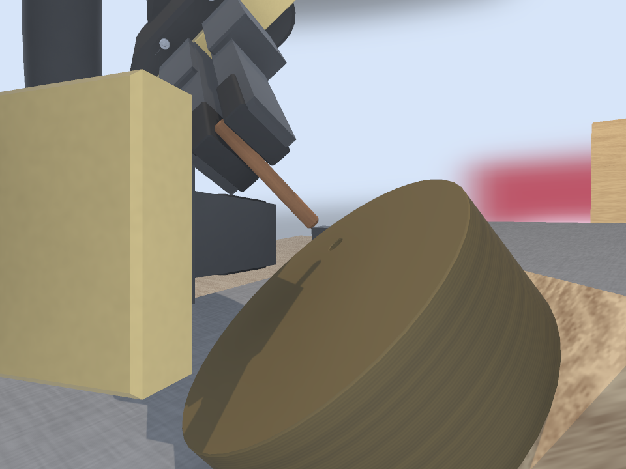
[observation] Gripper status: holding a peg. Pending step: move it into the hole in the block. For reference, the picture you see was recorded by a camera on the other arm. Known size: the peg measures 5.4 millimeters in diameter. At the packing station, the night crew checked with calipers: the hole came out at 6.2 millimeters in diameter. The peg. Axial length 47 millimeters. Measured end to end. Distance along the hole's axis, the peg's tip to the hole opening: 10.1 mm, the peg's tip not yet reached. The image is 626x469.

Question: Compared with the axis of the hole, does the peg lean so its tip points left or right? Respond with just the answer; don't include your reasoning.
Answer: Right
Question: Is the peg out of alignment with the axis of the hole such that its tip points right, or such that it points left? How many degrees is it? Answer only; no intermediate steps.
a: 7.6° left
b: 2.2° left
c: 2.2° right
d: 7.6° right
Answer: c
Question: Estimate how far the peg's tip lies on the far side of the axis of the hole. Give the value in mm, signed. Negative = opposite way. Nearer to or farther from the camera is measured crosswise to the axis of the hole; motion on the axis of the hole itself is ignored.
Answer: +1
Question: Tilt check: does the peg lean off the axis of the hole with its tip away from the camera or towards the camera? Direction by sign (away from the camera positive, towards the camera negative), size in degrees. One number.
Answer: -1.5
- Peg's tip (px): (314, 224)
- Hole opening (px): (335, 244)
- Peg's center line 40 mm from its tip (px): (234, 139)
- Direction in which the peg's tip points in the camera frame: [0.68, 0.71, 0.20]
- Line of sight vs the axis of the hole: 73.8°
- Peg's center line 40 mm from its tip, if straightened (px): (237, 136)
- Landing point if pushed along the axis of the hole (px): (332, 245)
